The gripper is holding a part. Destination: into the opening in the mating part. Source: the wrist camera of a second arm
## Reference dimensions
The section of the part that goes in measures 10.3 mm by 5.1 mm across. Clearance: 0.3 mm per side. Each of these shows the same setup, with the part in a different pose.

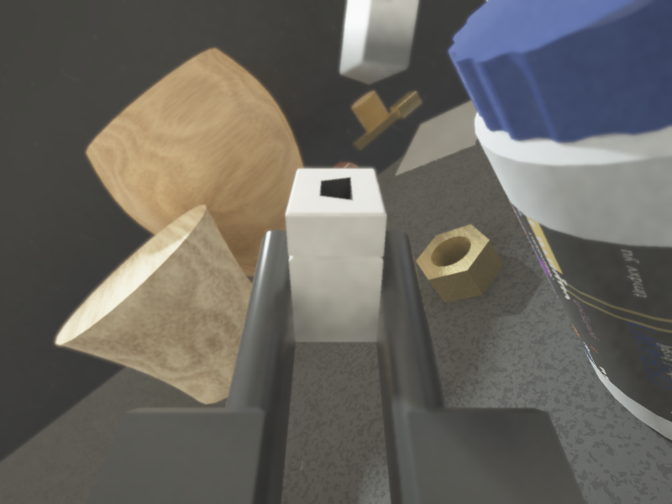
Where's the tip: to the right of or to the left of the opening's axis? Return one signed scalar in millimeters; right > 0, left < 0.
4.4
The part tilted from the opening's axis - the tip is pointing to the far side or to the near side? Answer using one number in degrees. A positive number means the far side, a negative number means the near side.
-20
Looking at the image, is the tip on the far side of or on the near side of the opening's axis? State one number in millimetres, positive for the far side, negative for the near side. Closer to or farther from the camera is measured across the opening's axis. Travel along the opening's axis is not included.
-10.4
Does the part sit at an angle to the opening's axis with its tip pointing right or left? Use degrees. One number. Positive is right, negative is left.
-7
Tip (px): (368, 73)

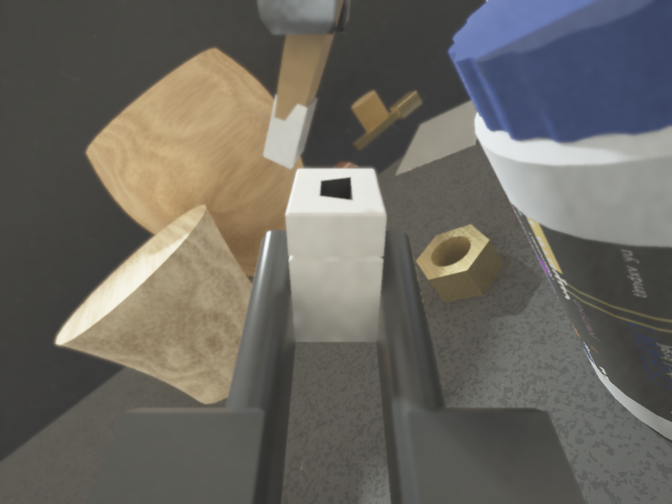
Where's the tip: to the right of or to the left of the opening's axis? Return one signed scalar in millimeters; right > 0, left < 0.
-8.9
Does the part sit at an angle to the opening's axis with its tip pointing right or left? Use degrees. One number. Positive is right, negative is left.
-17
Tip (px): (282, 155)

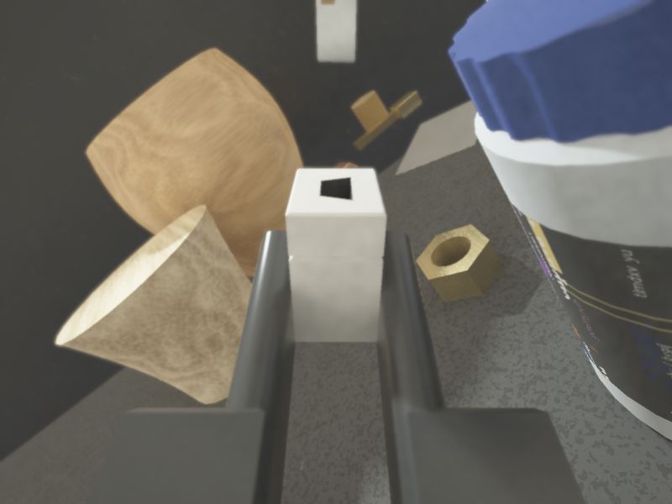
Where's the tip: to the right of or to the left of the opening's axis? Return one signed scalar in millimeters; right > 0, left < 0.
0.0
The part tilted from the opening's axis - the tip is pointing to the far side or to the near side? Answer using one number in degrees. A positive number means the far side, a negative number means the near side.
0
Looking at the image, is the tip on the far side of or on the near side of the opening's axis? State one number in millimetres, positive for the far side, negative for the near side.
0.0
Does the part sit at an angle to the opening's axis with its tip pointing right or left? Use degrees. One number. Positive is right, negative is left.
0
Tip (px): (335, 59)

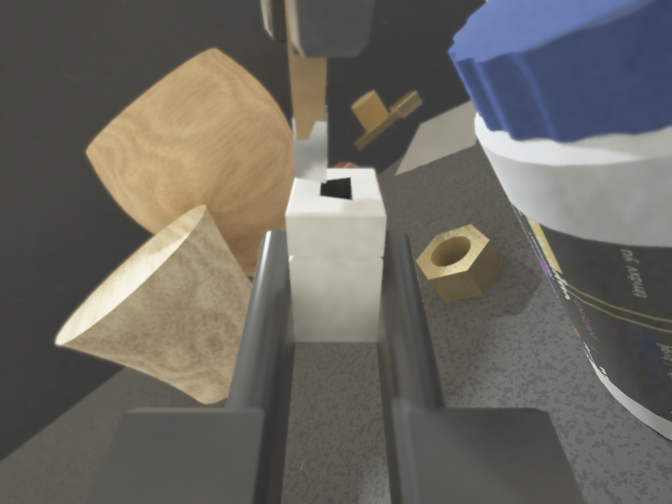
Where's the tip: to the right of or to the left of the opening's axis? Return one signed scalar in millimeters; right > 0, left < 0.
-4.1
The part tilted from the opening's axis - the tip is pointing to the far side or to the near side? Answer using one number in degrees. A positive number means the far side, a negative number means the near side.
3
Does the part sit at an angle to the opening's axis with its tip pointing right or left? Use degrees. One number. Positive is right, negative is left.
-1
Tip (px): (311, 170)

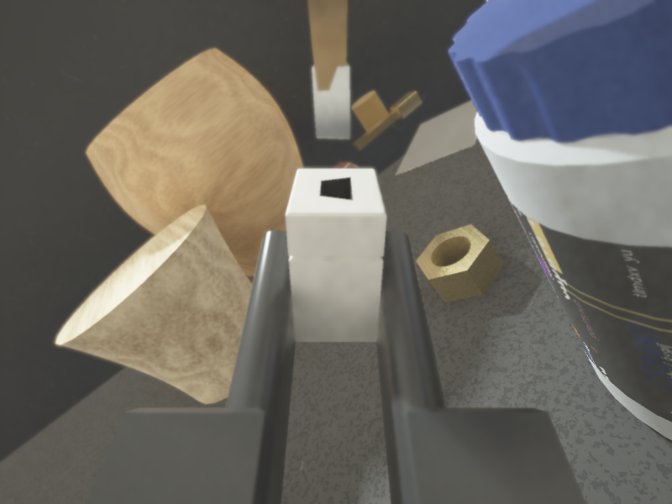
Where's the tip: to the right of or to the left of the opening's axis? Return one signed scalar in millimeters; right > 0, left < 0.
-0.4
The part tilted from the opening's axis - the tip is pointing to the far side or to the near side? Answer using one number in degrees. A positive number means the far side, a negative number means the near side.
-2
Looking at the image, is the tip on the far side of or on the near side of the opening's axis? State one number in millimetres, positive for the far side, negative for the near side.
-1.4
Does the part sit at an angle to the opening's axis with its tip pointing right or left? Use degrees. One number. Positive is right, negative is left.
2
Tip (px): (333, 132)

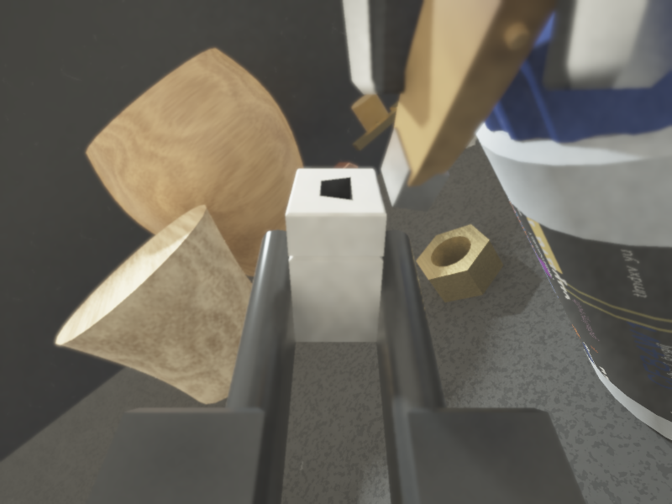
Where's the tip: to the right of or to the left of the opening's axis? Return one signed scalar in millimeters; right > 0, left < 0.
10.8
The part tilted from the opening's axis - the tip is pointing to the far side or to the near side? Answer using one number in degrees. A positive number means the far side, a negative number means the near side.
34
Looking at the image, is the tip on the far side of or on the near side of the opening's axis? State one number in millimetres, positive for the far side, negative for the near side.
-5.7
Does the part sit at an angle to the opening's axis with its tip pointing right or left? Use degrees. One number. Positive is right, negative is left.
-8
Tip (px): (401, 186)
